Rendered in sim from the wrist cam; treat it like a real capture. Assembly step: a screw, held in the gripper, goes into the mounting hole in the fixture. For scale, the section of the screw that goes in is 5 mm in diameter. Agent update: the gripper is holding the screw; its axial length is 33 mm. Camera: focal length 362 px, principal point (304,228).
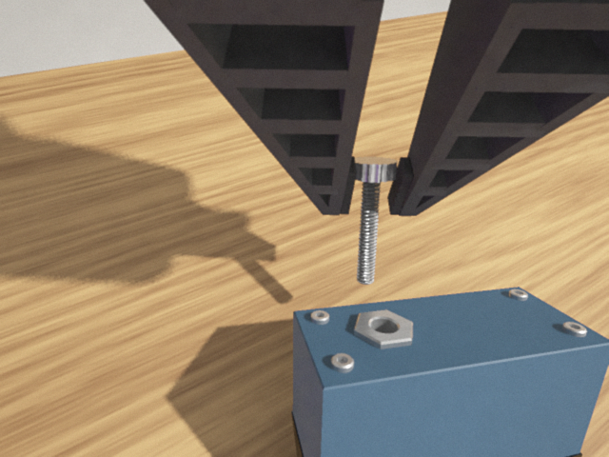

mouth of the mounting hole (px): (384,324)
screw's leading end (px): (365,280)
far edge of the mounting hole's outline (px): (384,317)
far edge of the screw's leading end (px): (365,276)
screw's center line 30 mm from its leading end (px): (371,173)
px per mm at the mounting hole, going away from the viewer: 2.4
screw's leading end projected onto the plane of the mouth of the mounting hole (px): (364,287)
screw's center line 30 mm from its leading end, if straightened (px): (372,173)
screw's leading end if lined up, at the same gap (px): (384,316)

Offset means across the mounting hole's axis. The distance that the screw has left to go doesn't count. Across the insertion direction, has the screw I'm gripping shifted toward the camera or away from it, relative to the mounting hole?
It has shifted away from the camera.

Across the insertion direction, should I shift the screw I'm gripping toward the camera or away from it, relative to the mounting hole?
I should shift it toward the camera.

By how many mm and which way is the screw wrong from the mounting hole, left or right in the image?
6 mm left

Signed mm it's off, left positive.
6 mm
